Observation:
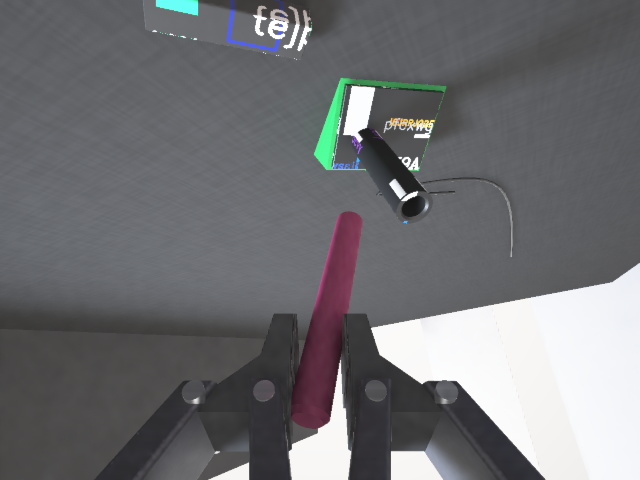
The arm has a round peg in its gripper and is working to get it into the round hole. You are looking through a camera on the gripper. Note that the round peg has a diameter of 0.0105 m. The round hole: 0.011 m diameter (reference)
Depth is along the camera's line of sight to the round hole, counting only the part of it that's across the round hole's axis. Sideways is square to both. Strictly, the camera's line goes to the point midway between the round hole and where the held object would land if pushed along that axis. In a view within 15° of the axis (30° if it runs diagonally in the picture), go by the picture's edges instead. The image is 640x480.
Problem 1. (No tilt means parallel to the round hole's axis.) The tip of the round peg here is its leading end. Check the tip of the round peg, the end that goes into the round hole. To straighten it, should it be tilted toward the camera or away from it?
Toward the camera
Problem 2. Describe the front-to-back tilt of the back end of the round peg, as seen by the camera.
Leaning toward the camera
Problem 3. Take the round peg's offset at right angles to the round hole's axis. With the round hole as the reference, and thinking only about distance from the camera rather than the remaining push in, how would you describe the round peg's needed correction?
Further from the camera
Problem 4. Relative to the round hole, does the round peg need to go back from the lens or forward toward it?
Back from the lens, 17.7 mm.
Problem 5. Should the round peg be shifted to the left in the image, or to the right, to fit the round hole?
It should be shifted to the right.
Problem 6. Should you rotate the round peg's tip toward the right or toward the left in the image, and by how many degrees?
Toward the left, 19.9°
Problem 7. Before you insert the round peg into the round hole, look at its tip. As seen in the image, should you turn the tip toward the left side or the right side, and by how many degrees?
The left side, 19.9 degrees
